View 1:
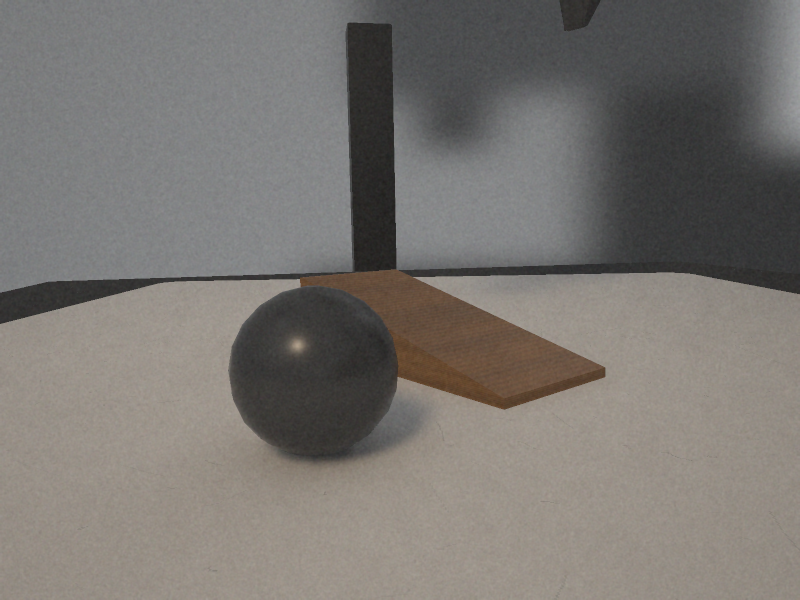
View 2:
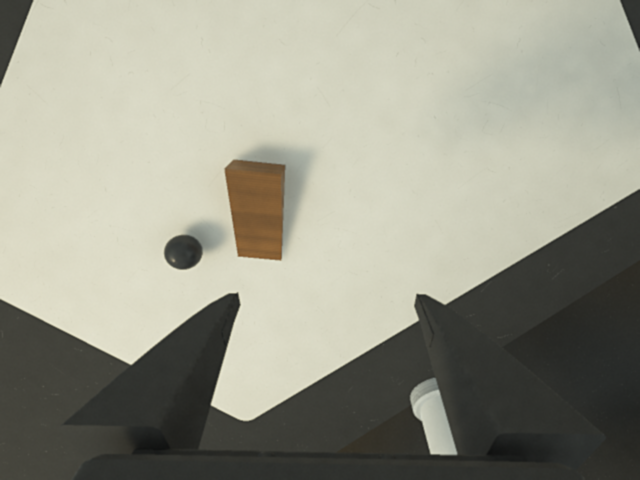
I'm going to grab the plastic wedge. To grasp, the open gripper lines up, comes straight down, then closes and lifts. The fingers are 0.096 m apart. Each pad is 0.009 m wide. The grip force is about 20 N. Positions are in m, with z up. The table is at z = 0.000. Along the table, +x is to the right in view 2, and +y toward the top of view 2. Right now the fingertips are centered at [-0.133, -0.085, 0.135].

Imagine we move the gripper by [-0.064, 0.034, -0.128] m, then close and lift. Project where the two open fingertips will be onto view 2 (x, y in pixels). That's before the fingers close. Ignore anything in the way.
[199, 168] and [309, 167]

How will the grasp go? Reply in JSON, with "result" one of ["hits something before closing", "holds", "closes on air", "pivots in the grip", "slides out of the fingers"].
{"result": "holds"}
